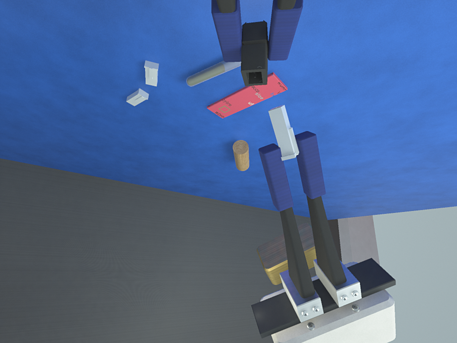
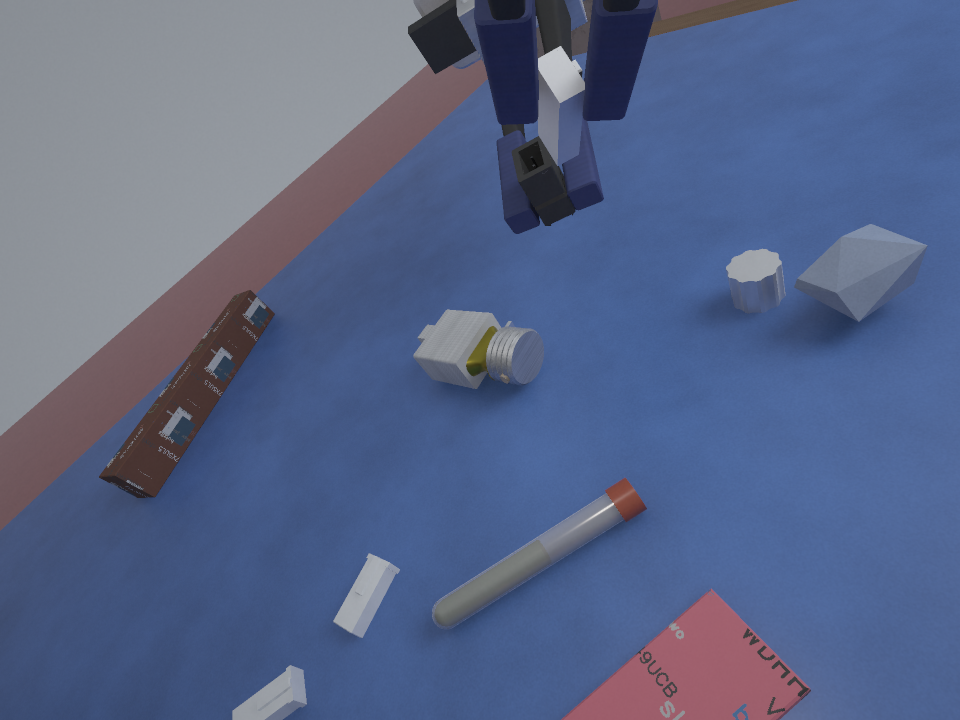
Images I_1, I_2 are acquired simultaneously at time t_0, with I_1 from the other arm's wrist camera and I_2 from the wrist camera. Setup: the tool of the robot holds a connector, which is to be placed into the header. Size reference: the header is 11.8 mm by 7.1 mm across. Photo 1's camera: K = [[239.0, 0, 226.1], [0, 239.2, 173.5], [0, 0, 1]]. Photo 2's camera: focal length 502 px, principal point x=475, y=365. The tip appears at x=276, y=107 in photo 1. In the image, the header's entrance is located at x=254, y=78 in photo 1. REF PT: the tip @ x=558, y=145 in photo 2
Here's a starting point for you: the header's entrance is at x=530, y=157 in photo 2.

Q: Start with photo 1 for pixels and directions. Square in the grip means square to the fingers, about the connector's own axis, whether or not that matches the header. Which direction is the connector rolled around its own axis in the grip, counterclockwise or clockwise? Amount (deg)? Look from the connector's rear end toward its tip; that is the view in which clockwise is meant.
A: counterclockwise, 30°

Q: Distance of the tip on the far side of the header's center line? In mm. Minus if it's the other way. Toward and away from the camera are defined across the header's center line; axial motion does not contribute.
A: 13.5

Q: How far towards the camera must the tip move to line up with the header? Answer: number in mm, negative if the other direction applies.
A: 13.5

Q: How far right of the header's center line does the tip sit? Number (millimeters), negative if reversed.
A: 11.2

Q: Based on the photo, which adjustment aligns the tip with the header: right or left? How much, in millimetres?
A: left, 11.2 mm

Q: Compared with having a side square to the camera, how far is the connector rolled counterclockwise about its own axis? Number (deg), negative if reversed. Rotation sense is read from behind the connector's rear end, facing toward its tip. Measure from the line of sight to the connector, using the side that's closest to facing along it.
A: 12

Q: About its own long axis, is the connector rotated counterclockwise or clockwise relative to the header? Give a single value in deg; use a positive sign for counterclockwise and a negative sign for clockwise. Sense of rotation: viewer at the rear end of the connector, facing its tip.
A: 14

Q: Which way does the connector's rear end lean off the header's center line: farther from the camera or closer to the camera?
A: farther

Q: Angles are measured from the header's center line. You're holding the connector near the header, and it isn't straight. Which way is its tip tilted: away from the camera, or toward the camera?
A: toward
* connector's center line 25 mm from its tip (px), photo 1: x=289, y=151
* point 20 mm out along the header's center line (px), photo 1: x=253, y=118
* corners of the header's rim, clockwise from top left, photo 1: x=245, y=72, x=261, y=71, x=262, y=83, x=248, y=84
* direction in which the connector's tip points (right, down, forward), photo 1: [-0.33, -0.92, -0.22]
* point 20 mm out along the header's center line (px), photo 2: x=503, y=107
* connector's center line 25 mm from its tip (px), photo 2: x=560, y=82
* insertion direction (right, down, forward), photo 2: [0.49, 0.42, 0.77]
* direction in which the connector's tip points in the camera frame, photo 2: [0.14, 0.16, 0.98]
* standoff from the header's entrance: 10.0 mm
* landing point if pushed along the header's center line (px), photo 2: x=570, y=170
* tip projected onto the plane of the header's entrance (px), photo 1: x=276, y=89

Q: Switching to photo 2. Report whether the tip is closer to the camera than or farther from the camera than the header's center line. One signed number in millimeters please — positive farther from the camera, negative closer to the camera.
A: -15.3
